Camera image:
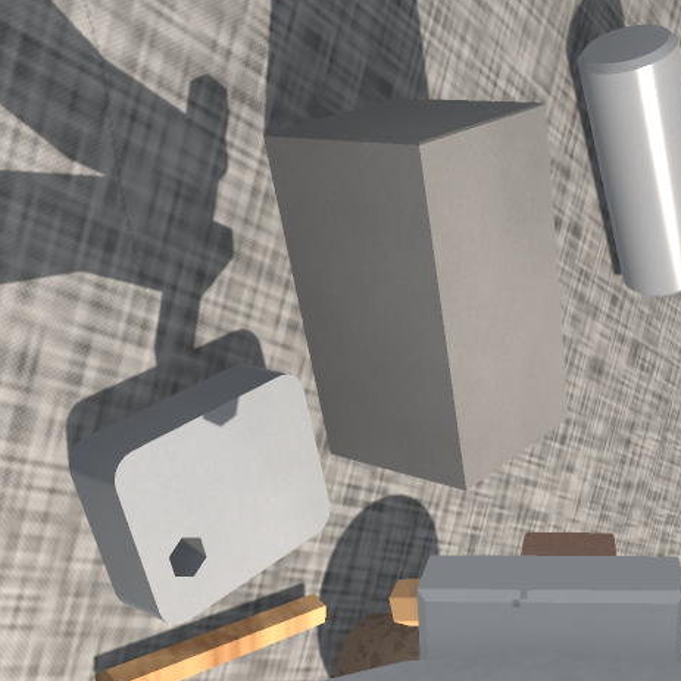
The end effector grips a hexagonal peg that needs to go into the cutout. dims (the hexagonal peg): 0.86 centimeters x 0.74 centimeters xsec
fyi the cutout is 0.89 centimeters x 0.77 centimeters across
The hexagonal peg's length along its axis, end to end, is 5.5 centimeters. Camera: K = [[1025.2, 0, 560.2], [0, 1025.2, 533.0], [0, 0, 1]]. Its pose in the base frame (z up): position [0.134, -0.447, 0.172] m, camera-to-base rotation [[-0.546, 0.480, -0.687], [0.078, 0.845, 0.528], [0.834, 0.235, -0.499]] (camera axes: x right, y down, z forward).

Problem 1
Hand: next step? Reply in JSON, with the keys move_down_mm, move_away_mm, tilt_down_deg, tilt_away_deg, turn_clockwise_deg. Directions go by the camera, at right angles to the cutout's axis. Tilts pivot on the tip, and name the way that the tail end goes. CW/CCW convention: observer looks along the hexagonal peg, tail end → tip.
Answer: {"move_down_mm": 5.7, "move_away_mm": -4.8, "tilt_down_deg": 16, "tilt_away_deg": 0, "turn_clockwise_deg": -13}
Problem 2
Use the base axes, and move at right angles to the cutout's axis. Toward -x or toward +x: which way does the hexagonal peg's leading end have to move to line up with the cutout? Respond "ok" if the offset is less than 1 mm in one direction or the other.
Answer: +x
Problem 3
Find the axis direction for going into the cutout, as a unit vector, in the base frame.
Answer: [0.00, 0.00, -1.00]
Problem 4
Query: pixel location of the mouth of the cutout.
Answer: [188, 557]
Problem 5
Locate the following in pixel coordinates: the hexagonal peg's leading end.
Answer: [403, 602]
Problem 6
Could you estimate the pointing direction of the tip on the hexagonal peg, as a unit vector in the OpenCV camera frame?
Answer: [-0.90, 0.04, 0.44]
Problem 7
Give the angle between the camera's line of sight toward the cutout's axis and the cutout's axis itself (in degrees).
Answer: 42
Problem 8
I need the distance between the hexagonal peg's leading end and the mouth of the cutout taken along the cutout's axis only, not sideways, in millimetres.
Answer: 49
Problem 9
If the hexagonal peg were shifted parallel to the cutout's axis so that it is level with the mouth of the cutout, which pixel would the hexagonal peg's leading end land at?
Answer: [217, 536]
